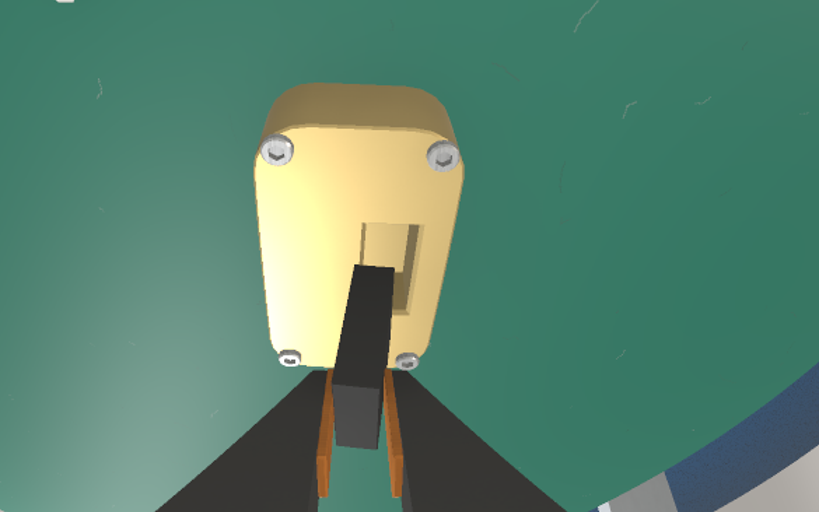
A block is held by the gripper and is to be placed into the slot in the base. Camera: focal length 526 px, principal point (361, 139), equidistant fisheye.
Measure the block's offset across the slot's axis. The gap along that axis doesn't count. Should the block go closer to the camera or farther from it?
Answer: Closer
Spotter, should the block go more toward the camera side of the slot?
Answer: Yes
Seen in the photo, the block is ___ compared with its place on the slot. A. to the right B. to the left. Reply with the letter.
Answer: B
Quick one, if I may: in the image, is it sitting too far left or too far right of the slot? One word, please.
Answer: left
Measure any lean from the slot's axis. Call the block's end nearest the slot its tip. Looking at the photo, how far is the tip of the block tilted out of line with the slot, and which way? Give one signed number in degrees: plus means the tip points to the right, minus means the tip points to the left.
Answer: 7°
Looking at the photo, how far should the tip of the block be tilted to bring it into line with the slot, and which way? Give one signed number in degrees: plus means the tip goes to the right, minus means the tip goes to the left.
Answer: -7°
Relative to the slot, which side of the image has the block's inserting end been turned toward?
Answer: Right
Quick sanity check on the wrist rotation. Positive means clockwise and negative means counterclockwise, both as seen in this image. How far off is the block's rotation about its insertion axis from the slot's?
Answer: -3°
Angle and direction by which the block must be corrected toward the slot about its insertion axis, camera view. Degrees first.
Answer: 3° clockwise
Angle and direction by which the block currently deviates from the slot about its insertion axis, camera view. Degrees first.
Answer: 3° counterclockwise
